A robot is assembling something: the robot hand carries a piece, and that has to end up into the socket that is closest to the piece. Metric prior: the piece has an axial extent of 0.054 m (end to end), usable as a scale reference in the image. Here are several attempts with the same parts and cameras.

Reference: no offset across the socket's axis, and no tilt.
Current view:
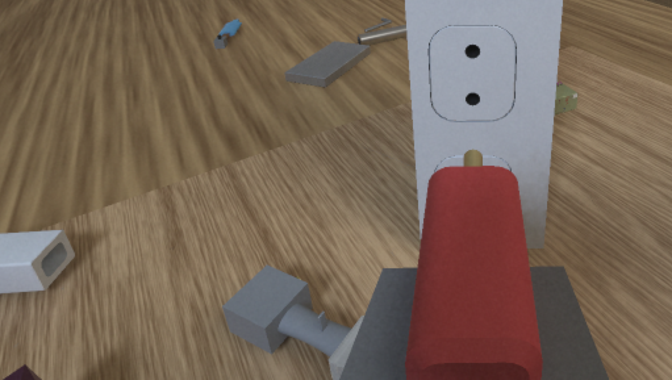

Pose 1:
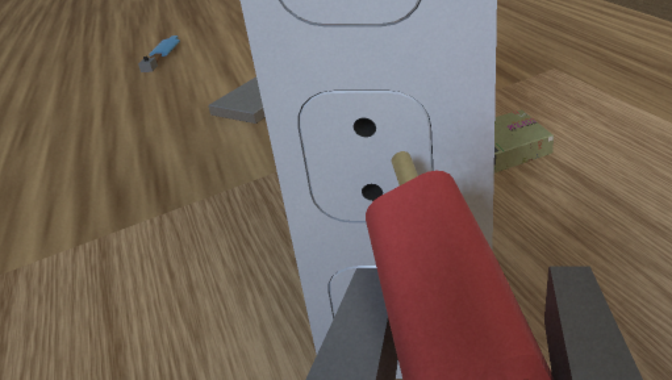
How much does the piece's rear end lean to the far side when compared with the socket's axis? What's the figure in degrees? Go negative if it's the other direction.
0.9
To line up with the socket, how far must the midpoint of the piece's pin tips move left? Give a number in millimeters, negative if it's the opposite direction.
12.2
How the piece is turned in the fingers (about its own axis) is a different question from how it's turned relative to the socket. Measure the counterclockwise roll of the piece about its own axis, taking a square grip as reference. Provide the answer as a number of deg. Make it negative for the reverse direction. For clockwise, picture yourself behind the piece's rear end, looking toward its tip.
18.5
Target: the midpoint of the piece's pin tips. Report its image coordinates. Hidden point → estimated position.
(416, 183)
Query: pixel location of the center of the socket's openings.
(368, 161)

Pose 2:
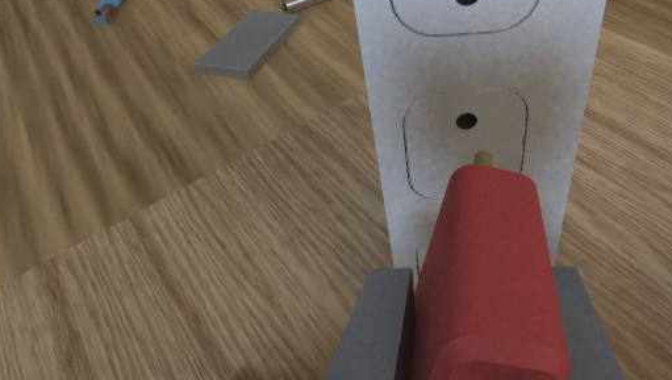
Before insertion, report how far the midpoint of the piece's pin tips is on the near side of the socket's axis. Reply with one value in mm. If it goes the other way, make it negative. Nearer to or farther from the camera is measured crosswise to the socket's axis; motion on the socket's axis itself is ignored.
-1.9
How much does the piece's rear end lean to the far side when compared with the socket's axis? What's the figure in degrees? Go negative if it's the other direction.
-12.3
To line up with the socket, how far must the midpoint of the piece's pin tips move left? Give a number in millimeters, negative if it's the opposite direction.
-0.4
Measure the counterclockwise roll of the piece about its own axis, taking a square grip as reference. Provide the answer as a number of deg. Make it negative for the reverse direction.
-15.4
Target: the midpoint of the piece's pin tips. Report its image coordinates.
(472, 188)
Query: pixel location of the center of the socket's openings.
(466, 148)

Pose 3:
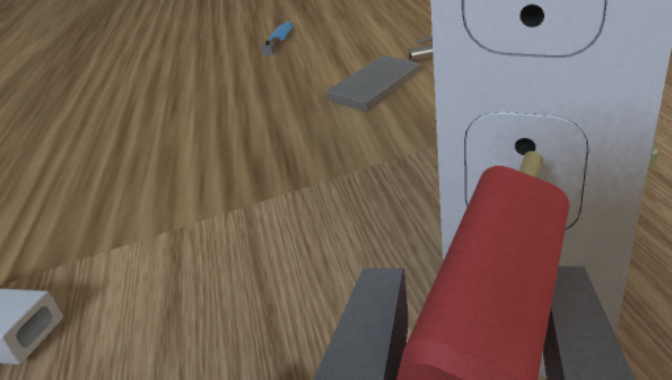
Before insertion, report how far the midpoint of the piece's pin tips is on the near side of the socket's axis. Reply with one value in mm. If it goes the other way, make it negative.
5.0
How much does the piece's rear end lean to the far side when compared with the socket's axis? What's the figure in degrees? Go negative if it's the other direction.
1.8
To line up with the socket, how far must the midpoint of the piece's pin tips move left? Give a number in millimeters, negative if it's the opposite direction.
0.0
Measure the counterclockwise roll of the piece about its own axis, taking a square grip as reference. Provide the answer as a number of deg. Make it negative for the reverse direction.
-12.8
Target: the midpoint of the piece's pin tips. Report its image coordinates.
(522, 186)
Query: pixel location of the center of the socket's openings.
(523, 176)

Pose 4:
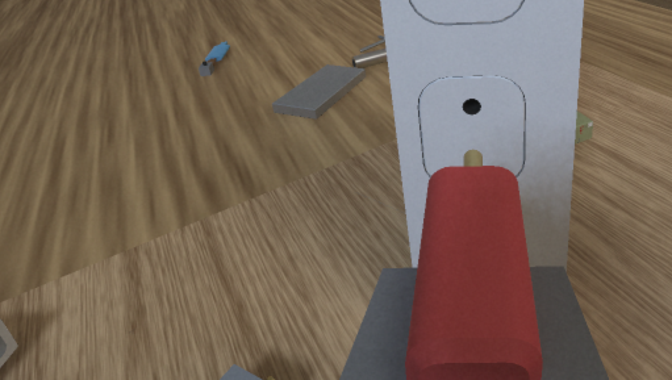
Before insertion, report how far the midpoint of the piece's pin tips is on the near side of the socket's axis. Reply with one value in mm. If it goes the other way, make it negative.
2.7
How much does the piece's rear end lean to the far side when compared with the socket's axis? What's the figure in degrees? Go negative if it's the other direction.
0.0
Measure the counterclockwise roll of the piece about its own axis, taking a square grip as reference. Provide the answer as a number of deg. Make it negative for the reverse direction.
0.0
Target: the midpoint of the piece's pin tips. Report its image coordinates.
(473, 188)
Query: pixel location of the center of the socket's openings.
(472, 134)

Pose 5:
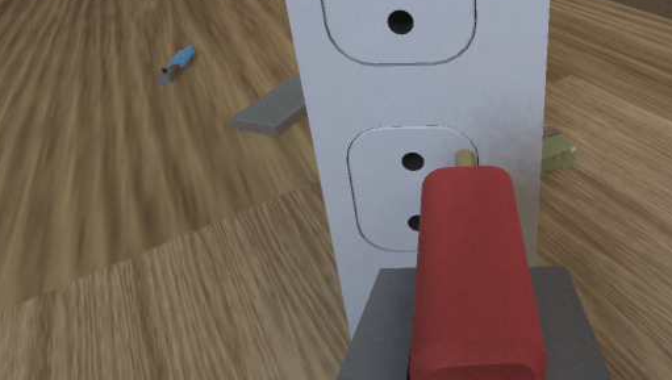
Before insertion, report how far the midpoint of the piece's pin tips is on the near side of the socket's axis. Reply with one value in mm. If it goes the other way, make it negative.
3.8
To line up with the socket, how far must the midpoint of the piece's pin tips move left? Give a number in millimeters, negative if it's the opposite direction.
11.7
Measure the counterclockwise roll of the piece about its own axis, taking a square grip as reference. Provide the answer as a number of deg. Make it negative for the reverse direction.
0.0
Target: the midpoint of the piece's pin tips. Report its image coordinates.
(464, 187)
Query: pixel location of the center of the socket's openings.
(415, 193)

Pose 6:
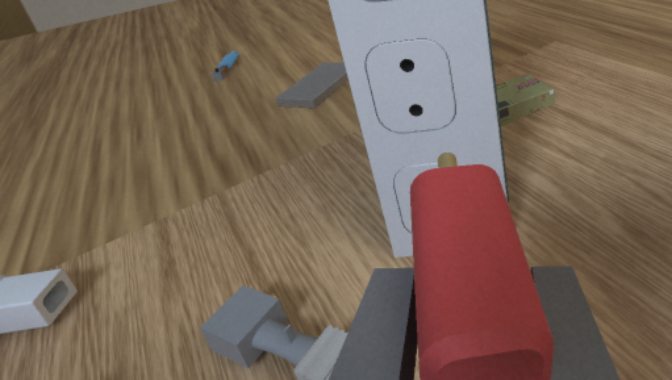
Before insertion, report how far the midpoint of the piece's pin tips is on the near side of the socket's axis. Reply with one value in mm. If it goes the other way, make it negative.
9.7
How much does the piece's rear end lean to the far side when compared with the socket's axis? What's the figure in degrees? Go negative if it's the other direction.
-2.6
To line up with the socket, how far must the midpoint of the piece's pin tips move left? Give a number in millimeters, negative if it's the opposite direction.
15.3
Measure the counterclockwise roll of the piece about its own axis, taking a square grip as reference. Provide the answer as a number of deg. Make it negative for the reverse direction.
0.1
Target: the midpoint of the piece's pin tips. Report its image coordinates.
(447, 192)
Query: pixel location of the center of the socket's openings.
(411, 88)

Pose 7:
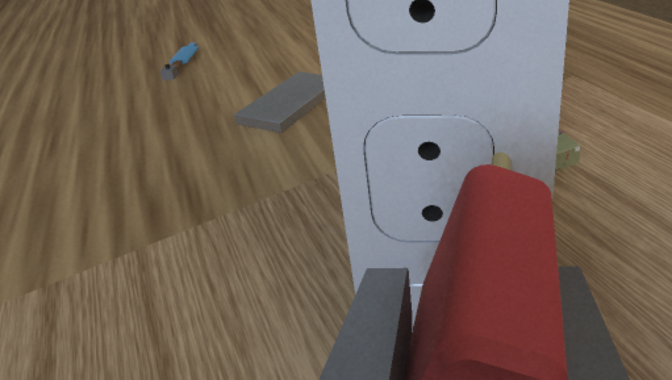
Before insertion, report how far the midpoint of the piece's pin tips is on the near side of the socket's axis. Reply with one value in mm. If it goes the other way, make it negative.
0.9
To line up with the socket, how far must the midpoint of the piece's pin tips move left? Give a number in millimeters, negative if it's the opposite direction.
14.0
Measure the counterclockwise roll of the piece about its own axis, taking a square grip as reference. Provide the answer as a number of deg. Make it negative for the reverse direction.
-18.0
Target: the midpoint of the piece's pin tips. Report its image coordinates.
(488, 189)
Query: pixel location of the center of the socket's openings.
(430, 183)
